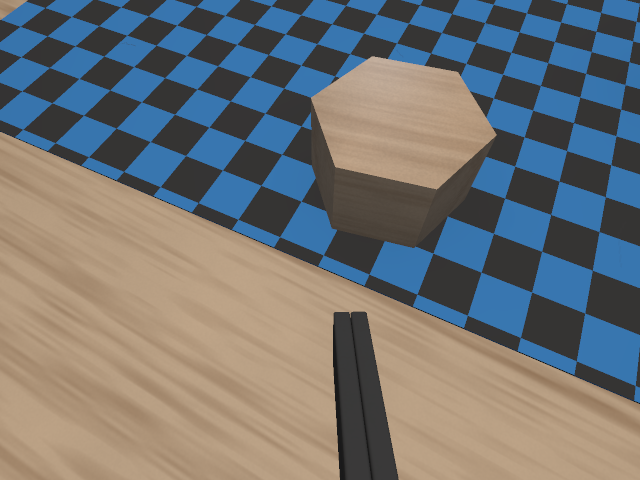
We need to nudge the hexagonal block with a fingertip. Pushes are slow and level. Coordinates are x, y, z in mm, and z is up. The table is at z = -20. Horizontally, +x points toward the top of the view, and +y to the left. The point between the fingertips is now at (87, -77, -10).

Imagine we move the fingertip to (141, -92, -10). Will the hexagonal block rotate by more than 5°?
No.

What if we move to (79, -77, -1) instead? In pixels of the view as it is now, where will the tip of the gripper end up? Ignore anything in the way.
(352, 353)

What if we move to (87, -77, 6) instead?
(352, 316)

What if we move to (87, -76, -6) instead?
(347, 330)
